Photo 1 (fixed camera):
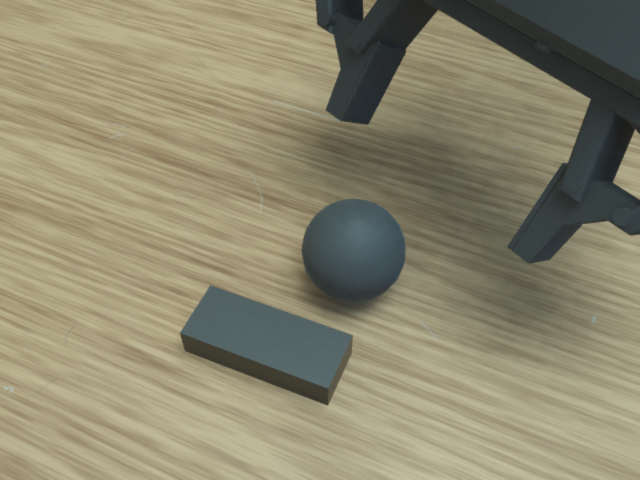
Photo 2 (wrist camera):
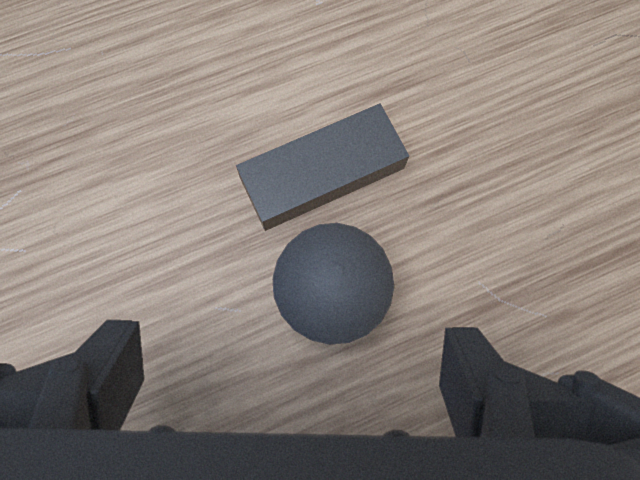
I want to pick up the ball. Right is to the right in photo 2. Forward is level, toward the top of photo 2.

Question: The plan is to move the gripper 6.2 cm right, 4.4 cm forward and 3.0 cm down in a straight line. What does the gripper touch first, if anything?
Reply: The ball
